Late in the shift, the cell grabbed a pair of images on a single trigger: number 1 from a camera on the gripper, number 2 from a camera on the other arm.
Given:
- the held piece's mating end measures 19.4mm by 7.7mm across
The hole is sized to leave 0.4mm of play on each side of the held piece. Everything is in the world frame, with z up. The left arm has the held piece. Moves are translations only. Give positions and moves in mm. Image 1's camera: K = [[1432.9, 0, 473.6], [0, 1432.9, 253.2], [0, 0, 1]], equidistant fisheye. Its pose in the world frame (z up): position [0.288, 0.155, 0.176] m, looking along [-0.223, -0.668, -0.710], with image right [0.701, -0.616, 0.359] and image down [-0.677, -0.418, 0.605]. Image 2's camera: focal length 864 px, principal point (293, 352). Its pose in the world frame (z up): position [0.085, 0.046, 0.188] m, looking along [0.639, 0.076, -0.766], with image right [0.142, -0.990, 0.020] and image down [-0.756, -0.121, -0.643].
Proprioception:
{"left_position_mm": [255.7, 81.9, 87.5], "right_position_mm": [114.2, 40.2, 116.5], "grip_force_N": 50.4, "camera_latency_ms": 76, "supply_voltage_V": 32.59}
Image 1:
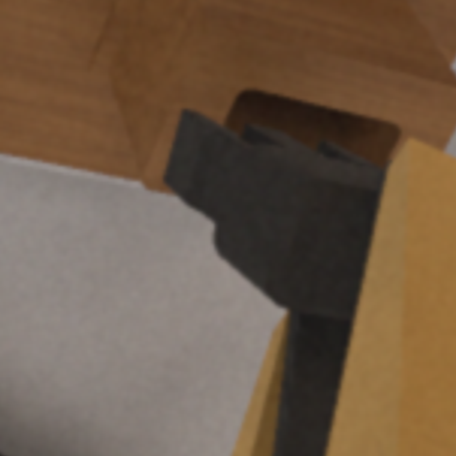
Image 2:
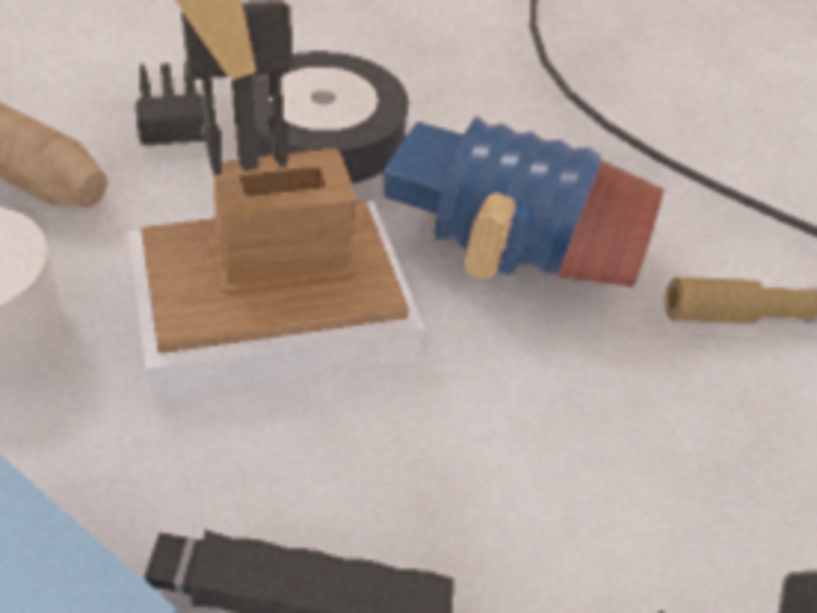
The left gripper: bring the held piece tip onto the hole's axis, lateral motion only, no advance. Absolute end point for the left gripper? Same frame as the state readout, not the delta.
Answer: [259.3, 74.2, 87.5]
